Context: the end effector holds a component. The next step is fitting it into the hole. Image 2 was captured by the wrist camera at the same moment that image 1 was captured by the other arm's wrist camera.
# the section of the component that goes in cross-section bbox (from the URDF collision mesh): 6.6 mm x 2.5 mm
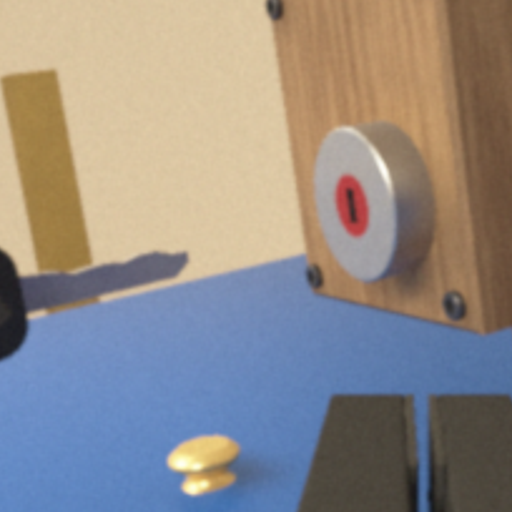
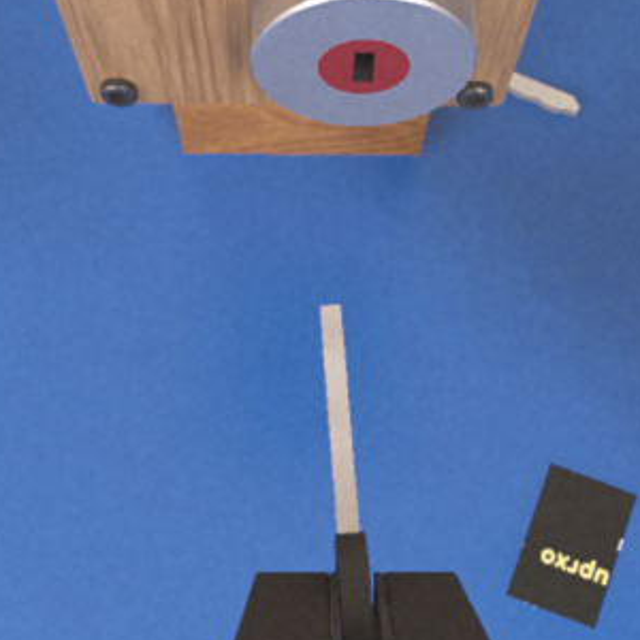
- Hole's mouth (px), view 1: [351, 205]
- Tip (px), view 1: [185, 255]
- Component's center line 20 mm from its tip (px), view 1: [79, 280]
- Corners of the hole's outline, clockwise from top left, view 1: [345, 188], [353, 188], [358, 223], [350, 223]
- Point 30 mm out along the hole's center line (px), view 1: [209, 236]
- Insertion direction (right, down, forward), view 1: [0.84, -0.21, 0.50]
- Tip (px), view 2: [330, 308]
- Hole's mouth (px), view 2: [363, 67]
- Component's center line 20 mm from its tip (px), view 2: [342, 456]
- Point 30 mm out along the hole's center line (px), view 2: [365, 274]
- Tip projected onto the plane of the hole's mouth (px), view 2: [329, 81]
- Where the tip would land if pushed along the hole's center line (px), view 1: [342, 221]
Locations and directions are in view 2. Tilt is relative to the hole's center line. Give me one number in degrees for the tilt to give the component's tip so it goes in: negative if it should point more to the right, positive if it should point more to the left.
-4°
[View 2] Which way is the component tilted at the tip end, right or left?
Left
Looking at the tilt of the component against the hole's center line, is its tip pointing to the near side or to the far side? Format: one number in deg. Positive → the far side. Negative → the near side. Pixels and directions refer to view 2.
0
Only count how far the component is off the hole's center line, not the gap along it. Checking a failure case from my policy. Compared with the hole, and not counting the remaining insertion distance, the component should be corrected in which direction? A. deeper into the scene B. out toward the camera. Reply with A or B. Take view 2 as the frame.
B
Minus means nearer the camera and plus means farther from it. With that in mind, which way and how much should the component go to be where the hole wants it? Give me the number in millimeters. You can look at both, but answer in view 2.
-3.1 mm
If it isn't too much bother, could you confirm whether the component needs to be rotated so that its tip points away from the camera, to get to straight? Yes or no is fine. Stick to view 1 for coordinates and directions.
No
